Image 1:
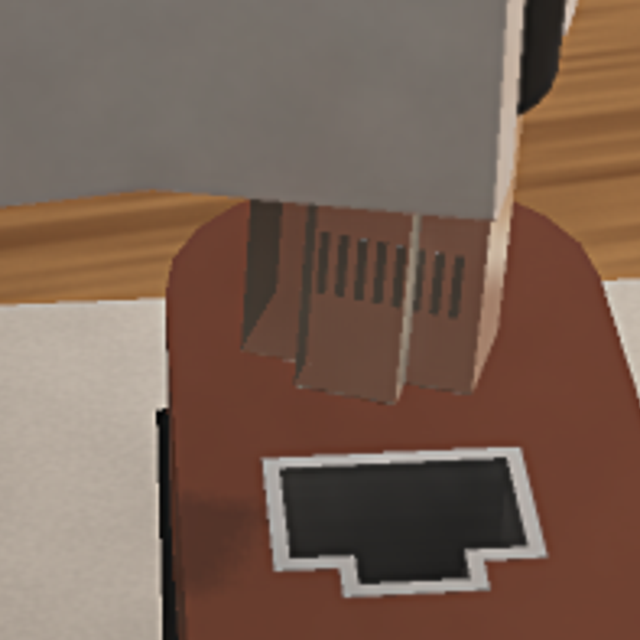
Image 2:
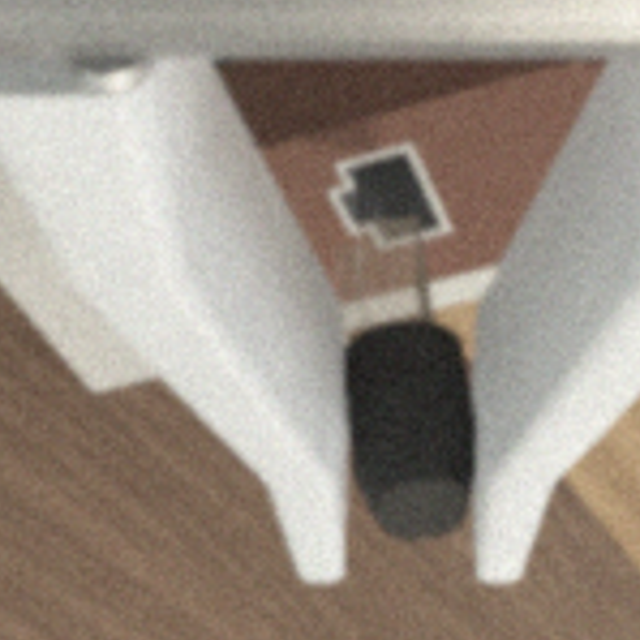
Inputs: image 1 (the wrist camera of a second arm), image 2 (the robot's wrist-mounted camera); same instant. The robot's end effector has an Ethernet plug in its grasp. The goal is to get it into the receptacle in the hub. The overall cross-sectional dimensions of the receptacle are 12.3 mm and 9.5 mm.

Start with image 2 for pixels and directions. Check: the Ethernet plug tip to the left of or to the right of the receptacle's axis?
Left
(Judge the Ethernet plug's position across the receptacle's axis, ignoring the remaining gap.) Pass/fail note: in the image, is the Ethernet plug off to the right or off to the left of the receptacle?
Off to the left
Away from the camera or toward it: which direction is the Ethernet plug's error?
Toward the camera.
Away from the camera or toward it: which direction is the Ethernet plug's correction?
Away from the camera.
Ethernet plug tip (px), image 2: (386, 256)
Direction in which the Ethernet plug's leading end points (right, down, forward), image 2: [-0.12, -0.82, 0.56]
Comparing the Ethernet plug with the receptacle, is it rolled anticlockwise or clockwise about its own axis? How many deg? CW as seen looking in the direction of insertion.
Clockwise, 20°
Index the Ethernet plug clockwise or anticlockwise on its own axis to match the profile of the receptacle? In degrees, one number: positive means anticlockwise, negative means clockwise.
20
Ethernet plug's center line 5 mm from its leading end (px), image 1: (378, 255)
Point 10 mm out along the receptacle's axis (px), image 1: (407, 352)
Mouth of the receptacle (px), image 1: (401, 507)
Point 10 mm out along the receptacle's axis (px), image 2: (394, 262)
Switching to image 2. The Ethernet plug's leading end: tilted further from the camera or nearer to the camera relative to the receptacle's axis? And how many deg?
Nearer, 1°
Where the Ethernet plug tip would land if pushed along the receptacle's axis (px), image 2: (387, 186)
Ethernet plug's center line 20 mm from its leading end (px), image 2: (408, 404)
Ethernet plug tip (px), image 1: (370, 344)
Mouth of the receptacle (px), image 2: (394, 198)
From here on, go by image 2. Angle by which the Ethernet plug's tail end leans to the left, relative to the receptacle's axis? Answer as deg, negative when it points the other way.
-7
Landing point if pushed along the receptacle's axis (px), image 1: (365, 511)
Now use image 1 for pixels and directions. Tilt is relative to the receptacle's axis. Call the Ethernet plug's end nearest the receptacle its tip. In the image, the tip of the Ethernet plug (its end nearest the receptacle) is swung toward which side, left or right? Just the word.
left
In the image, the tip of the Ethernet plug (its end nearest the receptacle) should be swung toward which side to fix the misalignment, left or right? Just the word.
right
